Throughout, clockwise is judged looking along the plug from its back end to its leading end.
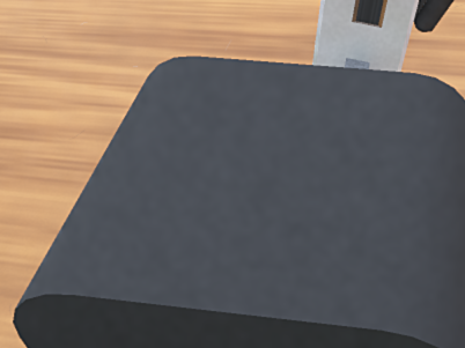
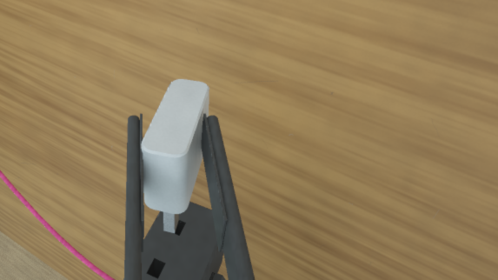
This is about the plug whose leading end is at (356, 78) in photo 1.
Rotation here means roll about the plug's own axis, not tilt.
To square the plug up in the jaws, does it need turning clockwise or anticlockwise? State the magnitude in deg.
anticlockwise, 19°
